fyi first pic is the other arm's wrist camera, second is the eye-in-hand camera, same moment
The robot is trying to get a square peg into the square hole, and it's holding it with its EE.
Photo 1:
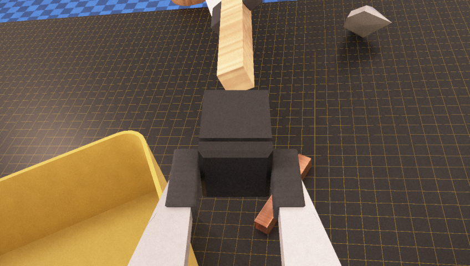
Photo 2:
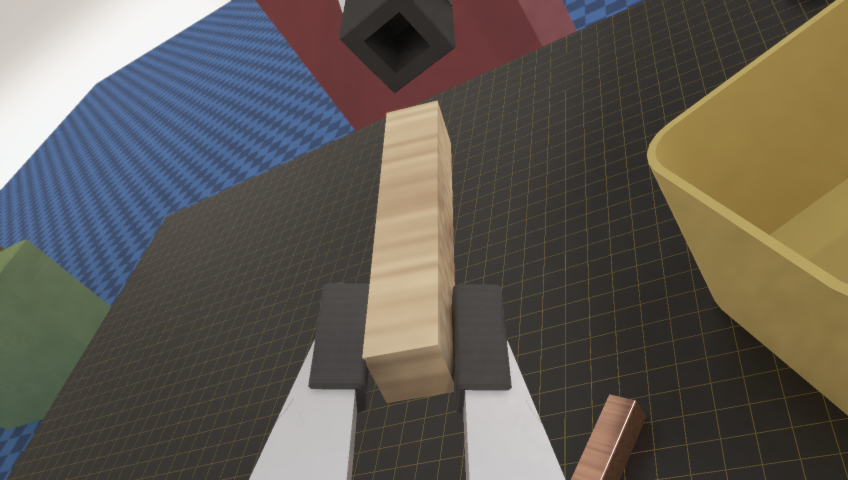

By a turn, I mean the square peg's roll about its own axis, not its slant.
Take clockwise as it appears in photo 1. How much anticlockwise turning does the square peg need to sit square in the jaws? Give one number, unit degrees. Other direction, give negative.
17

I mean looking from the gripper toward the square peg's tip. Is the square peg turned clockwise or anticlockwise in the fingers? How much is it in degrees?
17° anticlockwise

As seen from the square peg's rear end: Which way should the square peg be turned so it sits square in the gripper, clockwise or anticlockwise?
Clockwise

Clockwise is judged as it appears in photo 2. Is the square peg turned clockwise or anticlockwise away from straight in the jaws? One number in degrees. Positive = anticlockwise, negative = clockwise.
17
